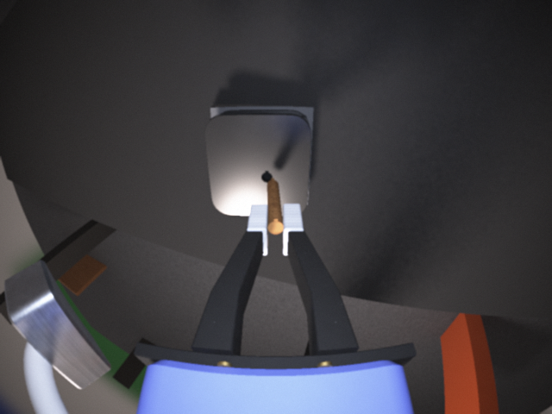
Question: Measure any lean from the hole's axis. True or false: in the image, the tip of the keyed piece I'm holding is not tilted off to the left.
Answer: False
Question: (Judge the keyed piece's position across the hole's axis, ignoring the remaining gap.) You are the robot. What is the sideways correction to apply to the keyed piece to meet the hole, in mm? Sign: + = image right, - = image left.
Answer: -6.1 mm
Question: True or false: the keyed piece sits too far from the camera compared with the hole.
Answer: False
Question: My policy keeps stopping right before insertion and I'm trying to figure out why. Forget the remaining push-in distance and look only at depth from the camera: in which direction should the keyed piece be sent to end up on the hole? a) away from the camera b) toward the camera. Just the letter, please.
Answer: a
